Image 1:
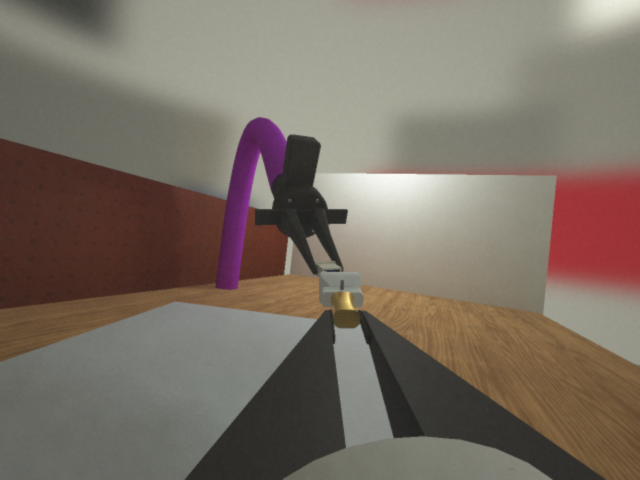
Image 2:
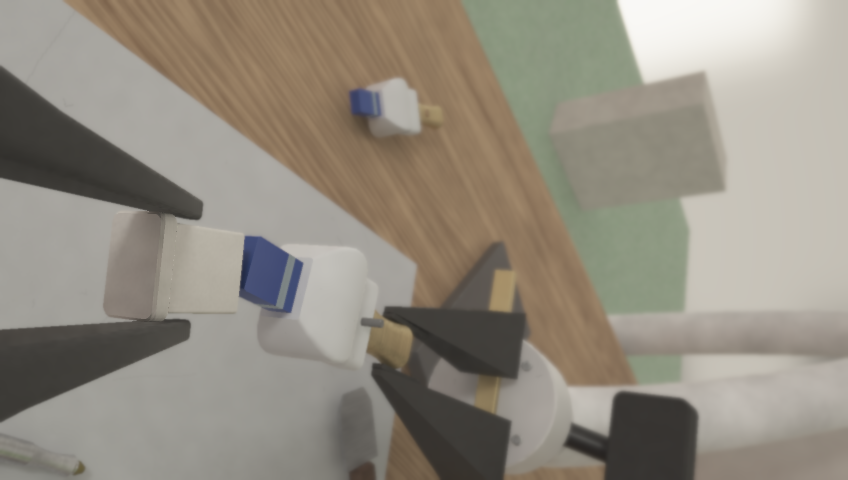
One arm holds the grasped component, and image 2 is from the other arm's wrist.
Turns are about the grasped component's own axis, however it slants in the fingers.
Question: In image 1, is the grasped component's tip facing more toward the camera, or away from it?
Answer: away
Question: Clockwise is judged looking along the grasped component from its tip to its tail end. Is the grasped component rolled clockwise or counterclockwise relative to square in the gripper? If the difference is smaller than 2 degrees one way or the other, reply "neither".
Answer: neither
